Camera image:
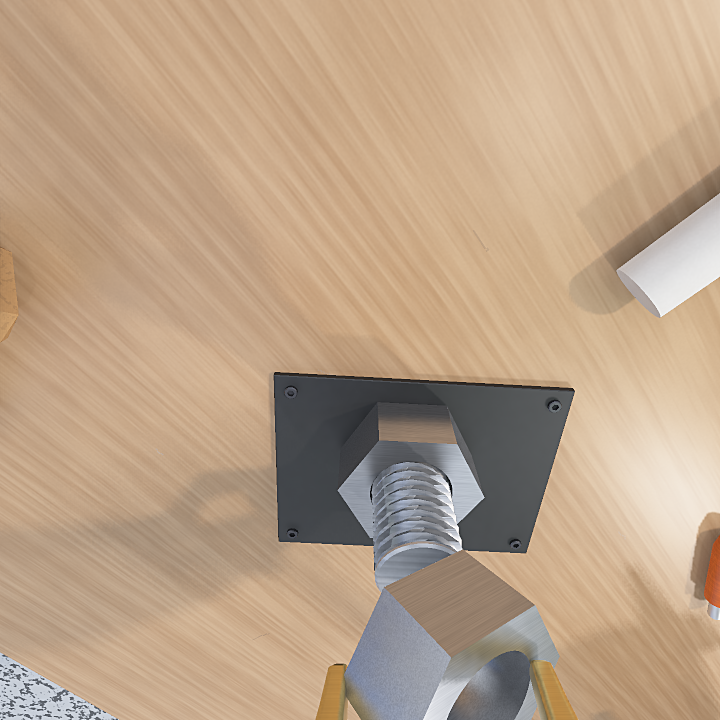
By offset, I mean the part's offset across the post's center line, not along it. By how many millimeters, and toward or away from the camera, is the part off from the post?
4.5 mm away from the camera.
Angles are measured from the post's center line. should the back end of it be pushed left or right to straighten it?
left
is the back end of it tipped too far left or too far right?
right
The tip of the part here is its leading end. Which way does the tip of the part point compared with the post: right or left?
Left
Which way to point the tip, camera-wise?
Toward the camera.
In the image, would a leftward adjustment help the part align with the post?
No
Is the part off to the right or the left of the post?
It's off to the left.
